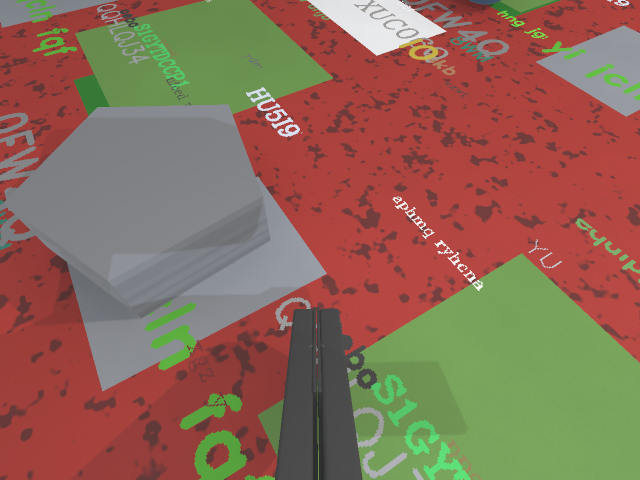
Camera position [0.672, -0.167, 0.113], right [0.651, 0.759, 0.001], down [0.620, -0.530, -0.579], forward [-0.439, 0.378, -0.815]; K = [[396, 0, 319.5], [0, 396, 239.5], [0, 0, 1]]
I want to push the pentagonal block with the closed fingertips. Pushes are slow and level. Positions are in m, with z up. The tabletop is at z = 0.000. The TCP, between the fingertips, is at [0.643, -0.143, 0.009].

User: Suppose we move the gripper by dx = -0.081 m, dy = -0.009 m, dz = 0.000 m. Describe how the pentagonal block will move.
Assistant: It slides along with almost no turn.

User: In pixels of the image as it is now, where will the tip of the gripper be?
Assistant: [148, 191]
